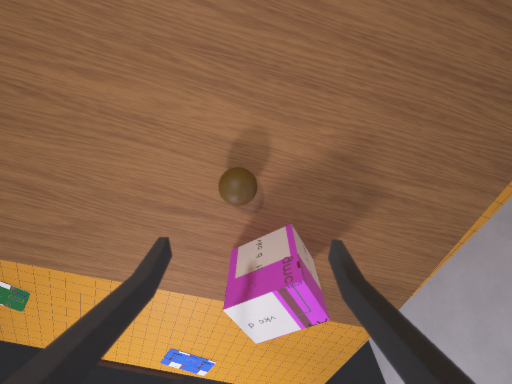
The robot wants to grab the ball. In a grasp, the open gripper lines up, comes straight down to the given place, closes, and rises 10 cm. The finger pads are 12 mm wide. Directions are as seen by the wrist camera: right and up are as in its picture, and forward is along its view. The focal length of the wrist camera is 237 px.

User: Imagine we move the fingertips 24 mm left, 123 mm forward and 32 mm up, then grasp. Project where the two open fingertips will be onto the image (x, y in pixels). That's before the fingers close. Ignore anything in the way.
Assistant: (191, 185) and (266, 186)

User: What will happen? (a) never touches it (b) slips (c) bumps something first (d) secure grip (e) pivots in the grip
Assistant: d

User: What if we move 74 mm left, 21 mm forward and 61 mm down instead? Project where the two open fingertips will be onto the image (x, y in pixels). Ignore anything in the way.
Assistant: (50, 347) and (184, 349)

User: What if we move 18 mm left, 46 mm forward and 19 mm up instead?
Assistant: (167, 201) and (280, 203)
